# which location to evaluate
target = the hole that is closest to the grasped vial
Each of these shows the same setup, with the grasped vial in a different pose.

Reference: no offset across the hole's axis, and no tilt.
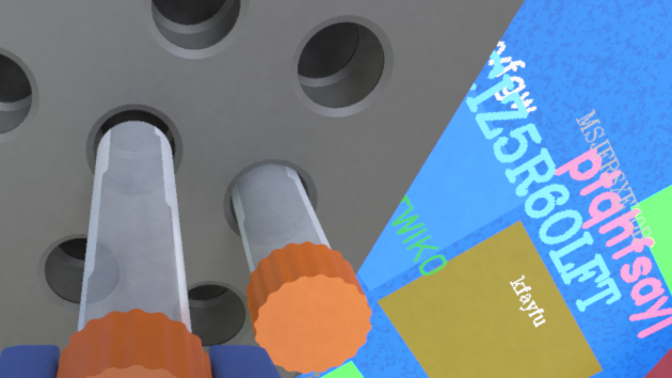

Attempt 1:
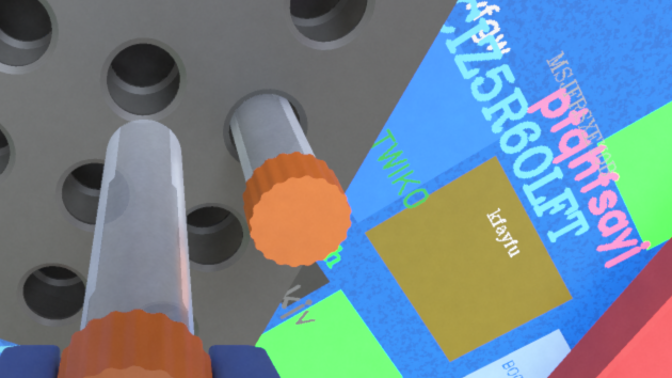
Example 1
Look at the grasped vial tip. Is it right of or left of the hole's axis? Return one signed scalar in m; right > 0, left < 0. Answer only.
-0.0003
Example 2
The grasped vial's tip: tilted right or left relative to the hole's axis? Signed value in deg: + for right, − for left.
+1
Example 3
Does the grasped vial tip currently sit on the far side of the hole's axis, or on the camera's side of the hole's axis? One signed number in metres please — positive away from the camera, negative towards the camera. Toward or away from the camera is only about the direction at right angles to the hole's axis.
+0.0054
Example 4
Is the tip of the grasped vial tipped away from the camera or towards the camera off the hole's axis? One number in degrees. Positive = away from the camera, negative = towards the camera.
+1

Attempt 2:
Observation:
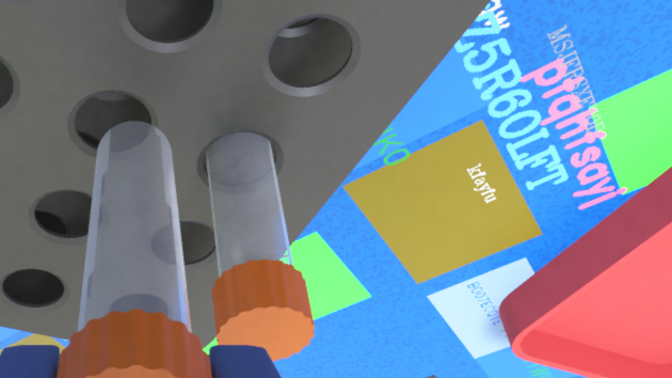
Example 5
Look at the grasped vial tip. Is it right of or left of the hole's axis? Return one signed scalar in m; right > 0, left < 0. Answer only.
+0.0040
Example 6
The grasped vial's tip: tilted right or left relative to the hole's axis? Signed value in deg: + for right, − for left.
+1
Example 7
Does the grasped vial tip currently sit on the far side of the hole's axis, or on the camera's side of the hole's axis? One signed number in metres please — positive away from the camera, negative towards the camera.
-0.0043
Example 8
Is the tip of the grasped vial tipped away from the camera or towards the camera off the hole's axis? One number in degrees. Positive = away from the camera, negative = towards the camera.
+22

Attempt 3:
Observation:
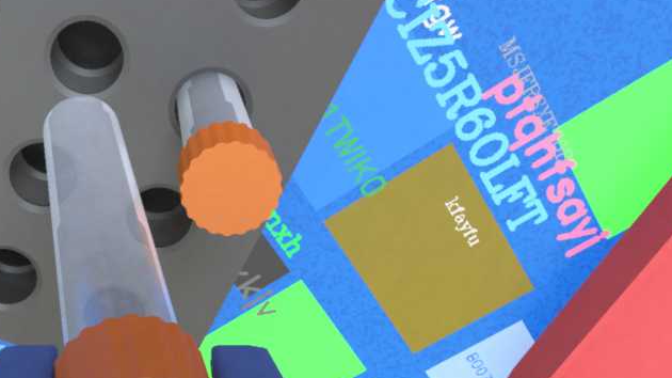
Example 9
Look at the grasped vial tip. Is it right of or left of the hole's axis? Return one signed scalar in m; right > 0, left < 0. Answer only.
+0.0014
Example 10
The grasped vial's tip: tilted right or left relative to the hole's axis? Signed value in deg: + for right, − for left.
-8
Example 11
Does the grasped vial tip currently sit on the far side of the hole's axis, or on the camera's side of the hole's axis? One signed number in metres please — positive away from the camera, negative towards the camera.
+0.0051
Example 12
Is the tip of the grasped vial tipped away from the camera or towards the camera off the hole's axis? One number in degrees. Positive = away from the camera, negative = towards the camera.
-3

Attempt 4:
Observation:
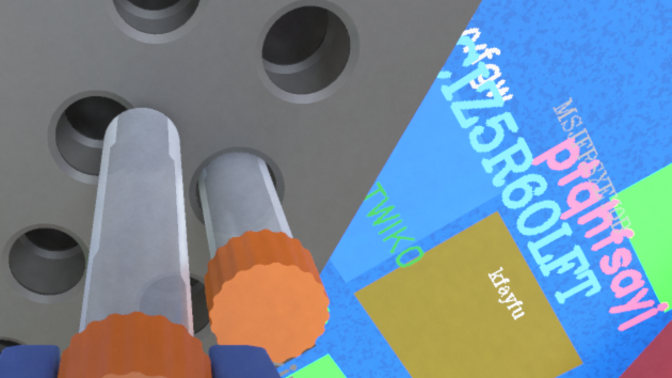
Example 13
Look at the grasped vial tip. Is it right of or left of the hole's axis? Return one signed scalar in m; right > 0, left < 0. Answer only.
+0.0084
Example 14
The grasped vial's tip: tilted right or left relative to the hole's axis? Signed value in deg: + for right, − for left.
+1
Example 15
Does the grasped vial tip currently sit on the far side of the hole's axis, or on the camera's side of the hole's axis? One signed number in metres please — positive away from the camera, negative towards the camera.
0.0000
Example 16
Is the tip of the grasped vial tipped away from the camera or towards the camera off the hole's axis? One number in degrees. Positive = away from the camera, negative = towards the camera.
-2

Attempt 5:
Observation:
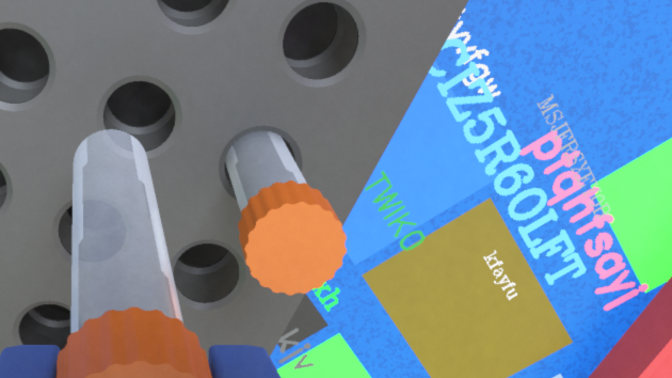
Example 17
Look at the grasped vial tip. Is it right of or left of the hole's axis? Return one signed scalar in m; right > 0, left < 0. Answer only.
-0.0055
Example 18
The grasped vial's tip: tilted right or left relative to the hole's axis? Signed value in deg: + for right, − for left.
-4
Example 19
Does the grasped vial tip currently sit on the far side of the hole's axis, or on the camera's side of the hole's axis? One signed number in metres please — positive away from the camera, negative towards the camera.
+0.0020
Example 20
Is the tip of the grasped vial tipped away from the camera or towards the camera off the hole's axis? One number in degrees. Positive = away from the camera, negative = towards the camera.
-2

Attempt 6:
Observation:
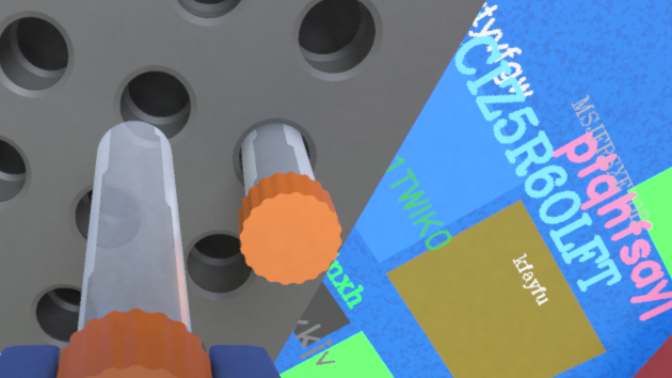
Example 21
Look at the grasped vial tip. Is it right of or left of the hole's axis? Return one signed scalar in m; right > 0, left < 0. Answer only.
-0.0015
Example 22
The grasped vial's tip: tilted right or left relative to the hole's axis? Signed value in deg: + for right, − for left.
-6
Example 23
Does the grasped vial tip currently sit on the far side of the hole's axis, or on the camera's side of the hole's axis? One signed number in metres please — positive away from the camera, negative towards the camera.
+0.0017
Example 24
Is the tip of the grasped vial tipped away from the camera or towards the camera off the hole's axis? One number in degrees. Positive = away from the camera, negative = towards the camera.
-2

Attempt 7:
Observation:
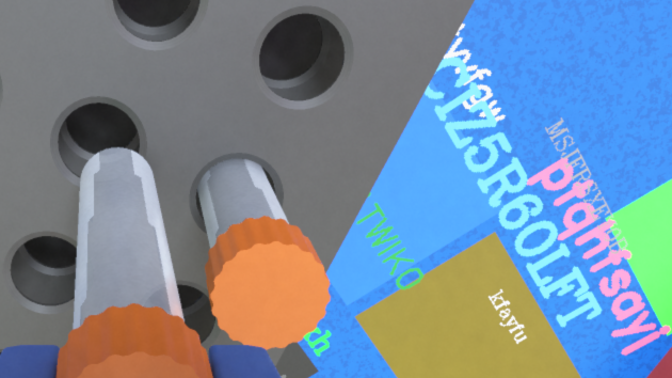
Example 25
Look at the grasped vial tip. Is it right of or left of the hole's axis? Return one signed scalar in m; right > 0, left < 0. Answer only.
+0.0042
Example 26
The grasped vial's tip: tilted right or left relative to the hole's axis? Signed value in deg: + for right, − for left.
-3
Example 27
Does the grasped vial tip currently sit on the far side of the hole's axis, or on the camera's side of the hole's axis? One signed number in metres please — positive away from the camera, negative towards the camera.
+0.0061
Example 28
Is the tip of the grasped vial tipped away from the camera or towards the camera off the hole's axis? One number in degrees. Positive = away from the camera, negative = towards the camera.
0
